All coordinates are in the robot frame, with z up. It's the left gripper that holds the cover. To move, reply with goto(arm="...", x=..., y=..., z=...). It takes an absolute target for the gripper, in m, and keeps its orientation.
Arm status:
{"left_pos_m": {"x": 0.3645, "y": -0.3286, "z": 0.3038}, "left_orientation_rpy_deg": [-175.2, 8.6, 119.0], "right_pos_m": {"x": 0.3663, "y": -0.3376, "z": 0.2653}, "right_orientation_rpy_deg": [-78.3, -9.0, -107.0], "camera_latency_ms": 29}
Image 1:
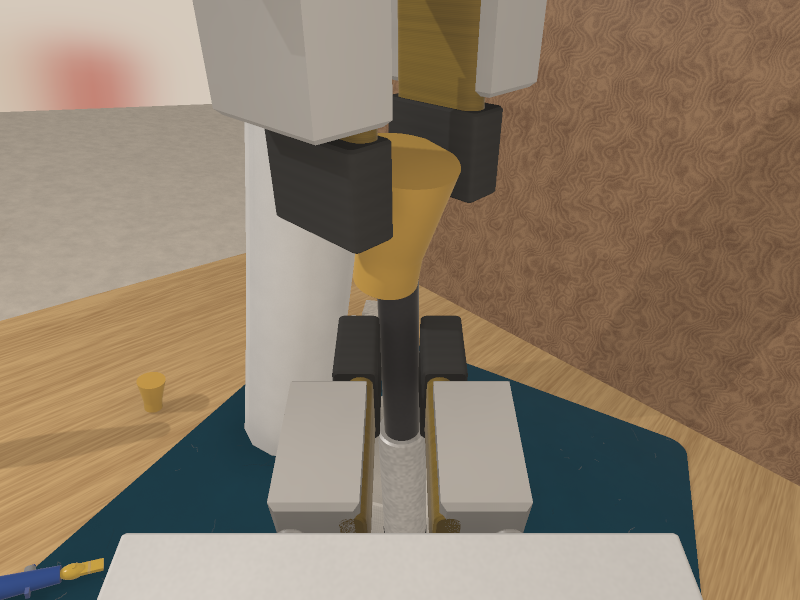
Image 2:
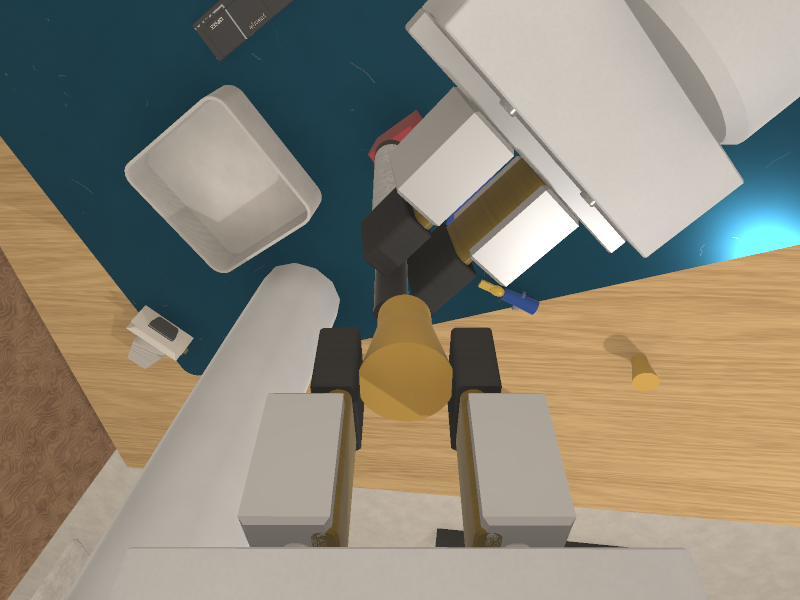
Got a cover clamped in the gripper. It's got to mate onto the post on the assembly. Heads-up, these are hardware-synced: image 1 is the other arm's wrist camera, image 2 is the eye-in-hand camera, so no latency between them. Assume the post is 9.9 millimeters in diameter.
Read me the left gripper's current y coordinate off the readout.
-0.3286 m
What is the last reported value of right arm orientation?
[-78.3, -9.0, -107.0]
